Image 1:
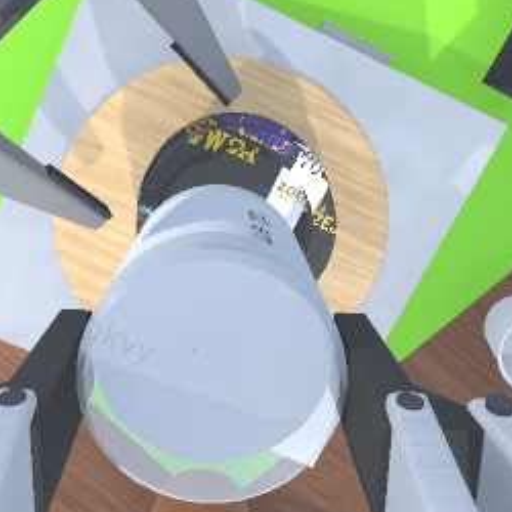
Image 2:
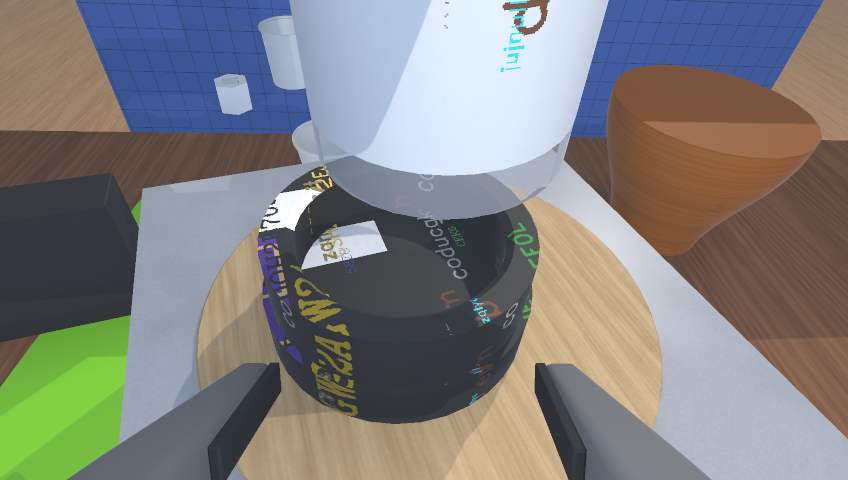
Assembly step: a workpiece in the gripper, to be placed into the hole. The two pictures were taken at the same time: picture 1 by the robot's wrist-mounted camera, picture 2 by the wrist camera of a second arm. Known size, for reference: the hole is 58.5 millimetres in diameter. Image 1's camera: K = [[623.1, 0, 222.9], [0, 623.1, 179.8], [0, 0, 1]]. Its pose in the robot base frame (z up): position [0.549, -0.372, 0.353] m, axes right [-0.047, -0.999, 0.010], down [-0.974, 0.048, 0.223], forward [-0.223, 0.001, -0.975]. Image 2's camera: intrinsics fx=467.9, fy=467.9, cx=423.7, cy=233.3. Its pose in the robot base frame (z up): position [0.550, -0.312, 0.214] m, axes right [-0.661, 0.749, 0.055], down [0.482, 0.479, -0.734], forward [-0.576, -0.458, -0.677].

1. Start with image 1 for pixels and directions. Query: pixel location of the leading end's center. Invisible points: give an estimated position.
[216, 265]

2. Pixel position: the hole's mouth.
[236, 227]

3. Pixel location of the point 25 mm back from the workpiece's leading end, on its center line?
[215, 290]

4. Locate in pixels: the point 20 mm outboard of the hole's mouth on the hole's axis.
[238, 245]

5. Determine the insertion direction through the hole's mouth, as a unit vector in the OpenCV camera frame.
[-0.01, -0.22, 0.97]

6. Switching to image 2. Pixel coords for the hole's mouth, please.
[401, 226]

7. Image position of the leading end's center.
[439, 141]

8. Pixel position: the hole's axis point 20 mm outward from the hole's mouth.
[403, 165]

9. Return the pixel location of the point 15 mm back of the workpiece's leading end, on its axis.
[442, 81]

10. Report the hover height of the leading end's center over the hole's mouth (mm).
28.6

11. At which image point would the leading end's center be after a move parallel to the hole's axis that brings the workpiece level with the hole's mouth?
[431, 232]

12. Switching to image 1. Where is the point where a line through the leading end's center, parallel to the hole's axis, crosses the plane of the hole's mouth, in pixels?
[216, 238]

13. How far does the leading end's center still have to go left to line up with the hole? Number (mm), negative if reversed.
-7.6

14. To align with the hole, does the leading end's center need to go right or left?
right

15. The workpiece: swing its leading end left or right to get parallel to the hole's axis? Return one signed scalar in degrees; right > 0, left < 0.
0

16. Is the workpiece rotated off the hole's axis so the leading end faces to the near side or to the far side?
far side

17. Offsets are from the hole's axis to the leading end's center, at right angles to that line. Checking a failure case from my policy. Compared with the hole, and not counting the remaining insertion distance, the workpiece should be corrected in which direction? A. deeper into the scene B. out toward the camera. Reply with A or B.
B

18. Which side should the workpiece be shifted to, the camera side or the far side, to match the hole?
The camera side, 3.9 mm.

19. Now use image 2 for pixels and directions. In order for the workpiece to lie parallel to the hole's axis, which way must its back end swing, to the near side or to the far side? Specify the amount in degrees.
3° to the far side

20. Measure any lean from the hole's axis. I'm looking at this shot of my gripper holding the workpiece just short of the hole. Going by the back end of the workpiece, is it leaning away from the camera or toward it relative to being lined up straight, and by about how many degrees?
Toward the camera, 3°
